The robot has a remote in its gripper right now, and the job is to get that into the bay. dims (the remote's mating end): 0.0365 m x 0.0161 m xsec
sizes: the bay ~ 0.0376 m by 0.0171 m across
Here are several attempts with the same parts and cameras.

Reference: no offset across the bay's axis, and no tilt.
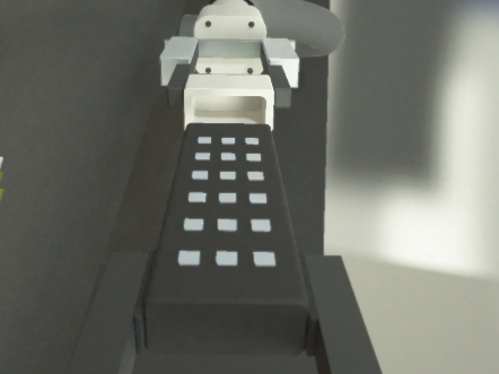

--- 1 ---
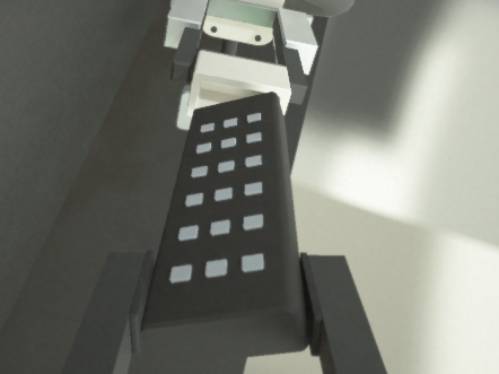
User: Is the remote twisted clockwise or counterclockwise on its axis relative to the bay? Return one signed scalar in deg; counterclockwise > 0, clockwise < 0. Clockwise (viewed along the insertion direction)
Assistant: 28
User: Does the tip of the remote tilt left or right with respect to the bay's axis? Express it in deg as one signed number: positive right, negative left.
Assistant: 1
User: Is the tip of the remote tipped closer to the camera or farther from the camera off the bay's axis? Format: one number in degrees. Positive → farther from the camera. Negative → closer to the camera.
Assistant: 0
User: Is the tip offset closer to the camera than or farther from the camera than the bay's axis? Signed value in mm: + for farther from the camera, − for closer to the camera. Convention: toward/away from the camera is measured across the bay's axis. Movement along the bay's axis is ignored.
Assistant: -3.8
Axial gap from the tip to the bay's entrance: 14.5 mm

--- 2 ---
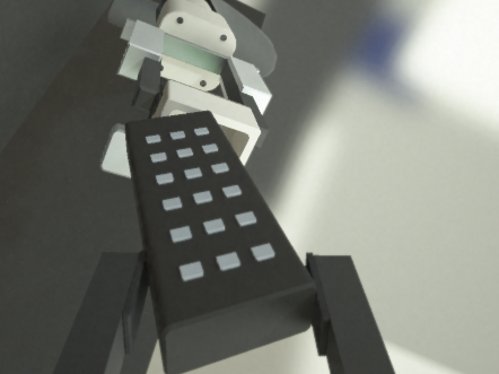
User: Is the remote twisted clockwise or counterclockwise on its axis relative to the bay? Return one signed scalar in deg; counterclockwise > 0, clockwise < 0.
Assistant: 24
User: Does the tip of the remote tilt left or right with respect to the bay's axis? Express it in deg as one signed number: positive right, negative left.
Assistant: -11
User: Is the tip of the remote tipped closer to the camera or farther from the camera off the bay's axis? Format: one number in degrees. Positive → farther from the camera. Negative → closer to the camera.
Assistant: -3
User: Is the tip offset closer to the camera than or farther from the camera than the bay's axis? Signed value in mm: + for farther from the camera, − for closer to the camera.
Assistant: -7.3
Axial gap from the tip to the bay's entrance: 4.4 mm
